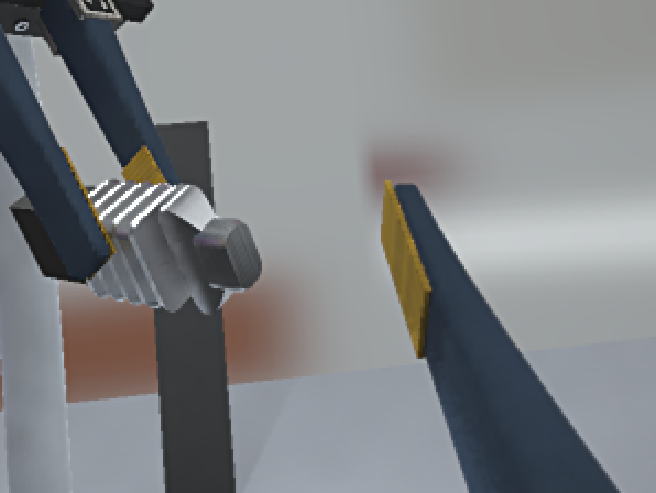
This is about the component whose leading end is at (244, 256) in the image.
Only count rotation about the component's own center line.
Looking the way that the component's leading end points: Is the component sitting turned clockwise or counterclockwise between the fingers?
clockwise
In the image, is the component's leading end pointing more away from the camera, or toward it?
toward
